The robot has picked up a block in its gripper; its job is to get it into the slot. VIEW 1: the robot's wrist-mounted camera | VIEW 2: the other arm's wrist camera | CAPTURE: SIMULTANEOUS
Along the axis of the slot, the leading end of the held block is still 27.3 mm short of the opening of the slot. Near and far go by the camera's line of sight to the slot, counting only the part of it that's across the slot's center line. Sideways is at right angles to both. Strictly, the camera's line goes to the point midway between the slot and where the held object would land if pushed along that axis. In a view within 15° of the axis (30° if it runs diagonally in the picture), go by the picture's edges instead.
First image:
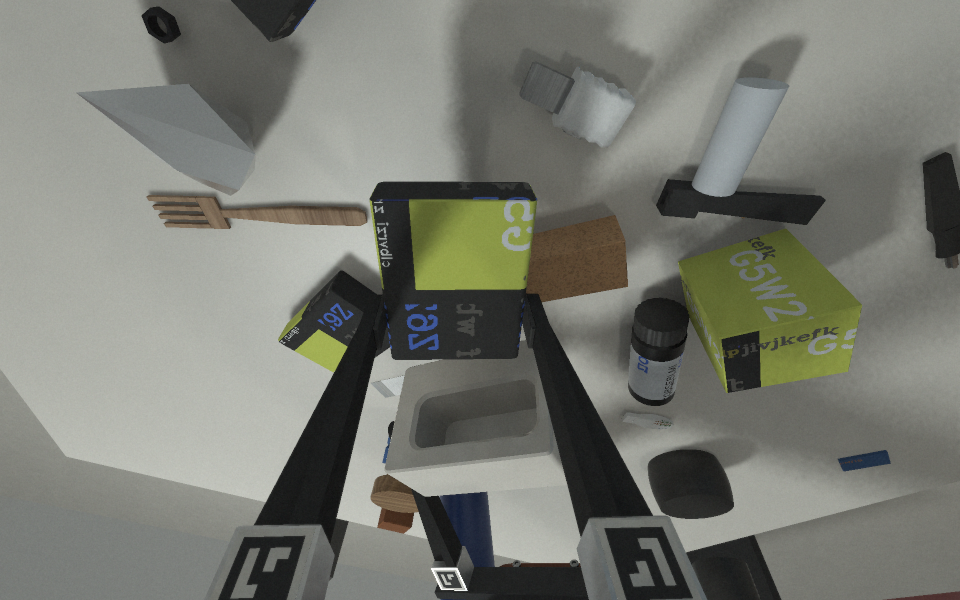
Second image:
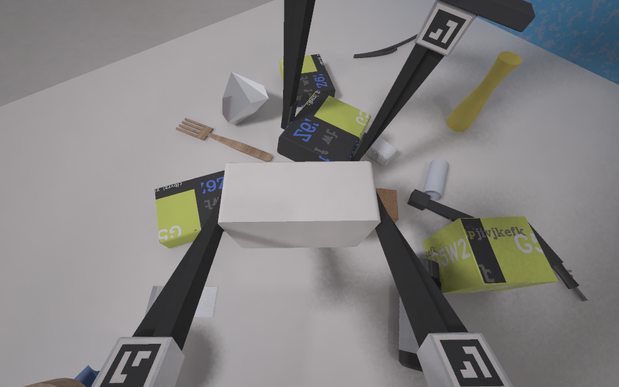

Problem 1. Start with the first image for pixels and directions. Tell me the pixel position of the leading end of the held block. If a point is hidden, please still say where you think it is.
x=455, y=345

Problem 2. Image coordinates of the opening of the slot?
x=470, y=411

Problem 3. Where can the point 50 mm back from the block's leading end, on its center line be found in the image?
x=454, y=241

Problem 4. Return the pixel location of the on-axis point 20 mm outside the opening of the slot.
x=450, y=390

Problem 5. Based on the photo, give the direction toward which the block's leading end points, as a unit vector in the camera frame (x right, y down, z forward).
[-0.01, 0.81, 0.58]

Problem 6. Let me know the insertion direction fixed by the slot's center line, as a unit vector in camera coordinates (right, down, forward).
[0.45, 0.64, 0.63]

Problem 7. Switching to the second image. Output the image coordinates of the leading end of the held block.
x=309, y=159

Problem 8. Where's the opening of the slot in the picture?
x=304, y=181

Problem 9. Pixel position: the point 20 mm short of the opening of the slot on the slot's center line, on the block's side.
x=304, y=154

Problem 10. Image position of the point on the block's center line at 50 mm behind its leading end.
x=332, y=122

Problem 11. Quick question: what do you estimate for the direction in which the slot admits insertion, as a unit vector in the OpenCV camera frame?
[0.01, 0.91, -0.41]

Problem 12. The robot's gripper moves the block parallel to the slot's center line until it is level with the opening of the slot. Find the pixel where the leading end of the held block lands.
x=310, y=193

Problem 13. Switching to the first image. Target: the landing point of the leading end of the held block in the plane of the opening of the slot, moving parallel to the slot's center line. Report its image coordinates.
x=481, y=376

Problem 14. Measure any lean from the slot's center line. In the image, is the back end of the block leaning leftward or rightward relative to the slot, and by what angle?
Rightward, 28°

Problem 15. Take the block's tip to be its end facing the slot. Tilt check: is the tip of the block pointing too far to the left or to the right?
left

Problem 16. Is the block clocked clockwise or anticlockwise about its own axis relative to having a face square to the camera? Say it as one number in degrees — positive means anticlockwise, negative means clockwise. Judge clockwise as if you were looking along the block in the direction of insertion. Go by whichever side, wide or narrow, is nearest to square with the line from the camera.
0

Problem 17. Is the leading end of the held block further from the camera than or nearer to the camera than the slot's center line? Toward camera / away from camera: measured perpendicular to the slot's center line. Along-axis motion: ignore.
further

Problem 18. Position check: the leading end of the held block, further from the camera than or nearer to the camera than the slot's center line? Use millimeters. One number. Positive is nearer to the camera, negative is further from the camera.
-11

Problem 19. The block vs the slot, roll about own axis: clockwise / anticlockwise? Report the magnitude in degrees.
anticlockwise, 9°

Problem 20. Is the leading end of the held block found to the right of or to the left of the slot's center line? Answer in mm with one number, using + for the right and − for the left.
14

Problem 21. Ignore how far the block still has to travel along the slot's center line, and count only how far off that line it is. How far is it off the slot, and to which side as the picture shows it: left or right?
14 mm to the right
